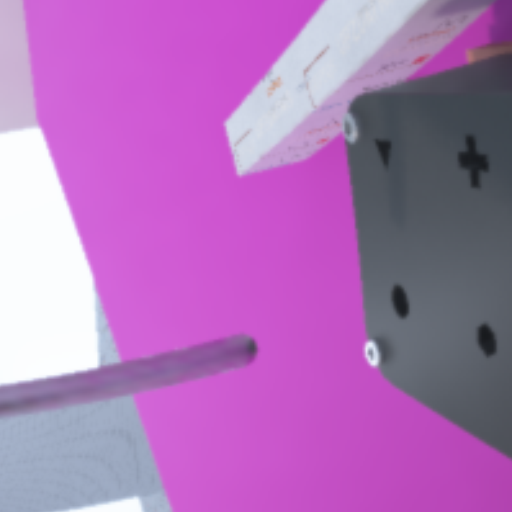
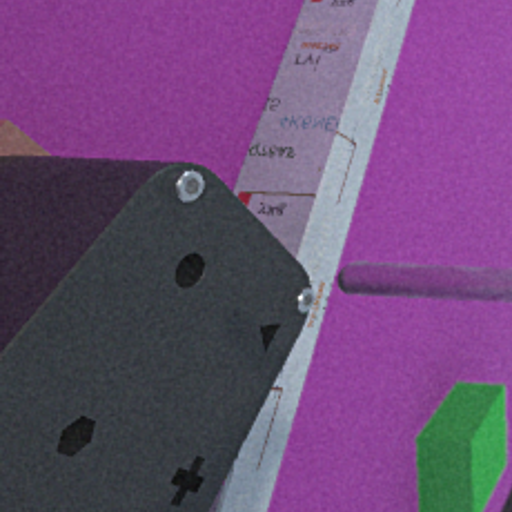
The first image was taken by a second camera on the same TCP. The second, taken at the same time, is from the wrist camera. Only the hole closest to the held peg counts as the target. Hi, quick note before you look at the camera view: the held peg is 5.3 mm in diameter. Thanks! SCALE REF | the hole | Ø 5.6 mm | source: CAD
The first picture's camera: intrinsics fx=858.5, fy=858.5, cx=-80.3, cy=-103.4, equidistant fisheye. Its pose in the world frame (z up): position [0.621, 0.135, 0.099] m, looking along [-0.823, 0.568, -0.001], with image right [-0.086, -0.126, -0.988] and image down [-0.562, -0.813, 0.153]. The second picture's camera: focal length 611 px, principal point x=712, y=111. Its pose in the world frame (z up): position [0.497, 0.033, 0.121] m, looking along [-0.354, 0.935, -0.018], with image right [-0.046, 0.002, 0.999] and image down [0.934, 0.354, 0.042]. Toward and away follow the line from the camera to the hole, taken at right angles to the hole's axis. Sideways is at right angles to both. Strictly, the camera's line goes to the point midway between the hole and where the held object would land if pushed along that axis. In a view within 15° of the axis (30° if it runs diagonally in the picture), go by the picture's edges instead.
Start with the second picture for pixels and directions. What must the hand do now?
It's lined up and straight, so slide it straight in.
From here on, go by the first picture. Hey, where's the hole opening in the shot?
x=399, y=301
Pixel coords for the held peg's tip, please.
x=256, y=346
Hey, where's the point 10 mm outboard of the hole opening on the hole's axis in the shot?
x=344, y=320
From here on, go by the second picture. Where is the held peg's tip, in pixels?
x=340, y=277
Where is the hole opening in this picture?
x=191, y=270
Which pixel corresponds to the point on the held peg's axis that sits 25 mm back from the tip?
x=491, y=284
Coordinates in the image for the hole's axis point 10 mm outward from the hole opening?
x=251, y=273
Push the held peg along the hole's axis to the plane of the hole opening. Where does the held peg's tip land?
x=191, y=270
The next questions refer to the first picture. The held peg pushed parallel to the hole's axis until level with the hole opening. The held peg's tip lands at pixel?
x=399, y=301
